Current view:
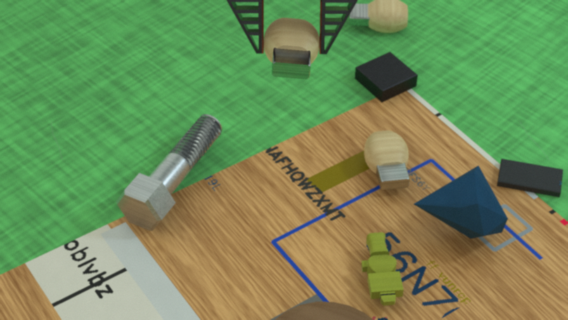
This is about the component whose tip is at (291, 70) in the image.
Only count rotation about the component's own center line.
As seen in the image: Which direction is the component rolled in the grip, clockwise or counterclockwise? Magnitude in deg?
clockwise, 5.0°

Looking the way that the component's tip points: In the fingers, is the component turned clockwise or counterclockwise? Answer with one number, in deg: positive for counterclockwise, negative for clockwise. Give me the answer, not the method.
5.0
